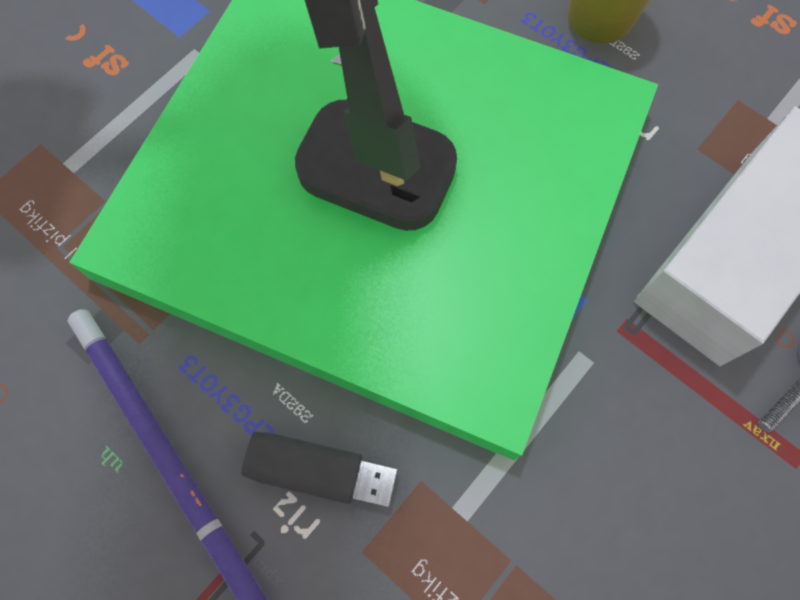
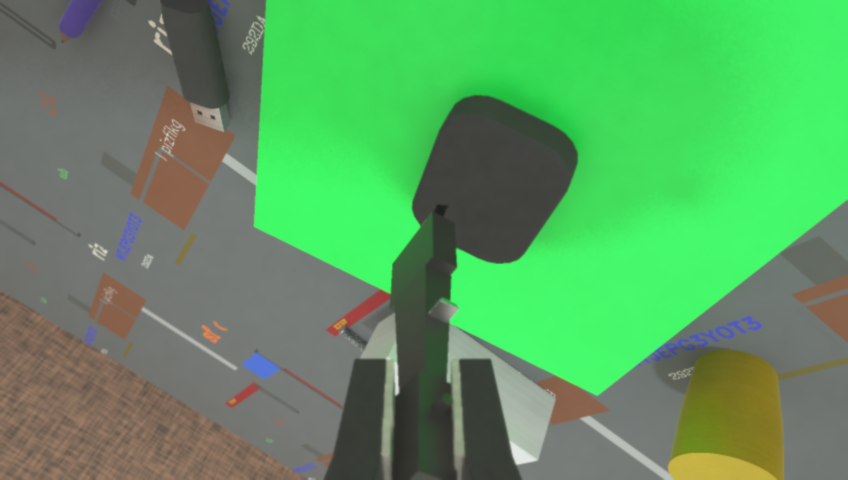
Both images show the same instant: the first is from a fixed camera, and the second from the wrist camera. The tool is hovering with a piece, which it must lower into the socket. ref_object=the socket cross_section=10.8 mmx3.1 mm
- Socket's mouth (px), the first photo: (403, 194)
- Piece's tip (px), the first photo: (391, 181)
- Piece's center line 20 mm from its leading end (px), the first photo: (380, 129)
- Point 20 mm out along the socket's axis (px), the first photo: (404, 164)
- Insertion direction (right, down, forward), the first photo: [0.00, 0.32, 0.95]
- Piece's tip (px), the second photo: (422, 228)
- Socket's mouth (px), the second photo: (438, 214)
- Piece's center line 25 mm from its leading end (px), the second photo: (422, 288)
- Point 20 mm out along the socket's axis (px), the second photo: (412, 264)
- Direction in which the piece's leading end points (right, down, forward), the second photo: [0.00, -0.61, 0.79]
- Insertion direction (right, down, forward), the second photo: [0.37, -0.71, 0.59]
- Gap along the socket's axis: 9.9 mm
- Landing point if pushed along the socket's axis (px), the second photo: (435, 204)
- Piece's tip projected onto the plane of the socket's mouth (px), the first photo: (392, 195)
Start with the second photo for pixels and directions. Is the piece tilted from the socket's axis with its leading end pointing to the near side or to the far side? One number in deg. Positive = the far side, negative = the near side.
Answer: +19
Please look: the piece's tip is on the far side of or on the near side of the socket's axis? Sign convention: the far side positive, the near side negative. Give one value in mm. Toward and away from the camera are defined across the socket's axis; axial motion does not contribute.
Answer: -3.4
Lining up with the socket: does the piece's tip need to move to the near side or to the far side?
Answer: Far side
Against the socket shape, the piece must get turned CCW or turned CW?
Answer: CCW
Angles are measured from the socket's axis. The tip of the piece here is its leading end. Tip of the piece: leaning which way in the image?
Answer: Left
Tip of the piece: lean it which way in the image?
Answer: Right
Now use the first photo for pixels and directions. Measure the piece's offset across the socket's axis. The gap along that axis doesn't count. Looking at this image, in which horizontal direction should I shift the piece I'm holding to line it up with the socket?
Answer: To the right.
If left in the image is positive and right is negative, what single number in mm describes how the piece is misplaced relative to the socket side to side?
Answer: +3.9 mm
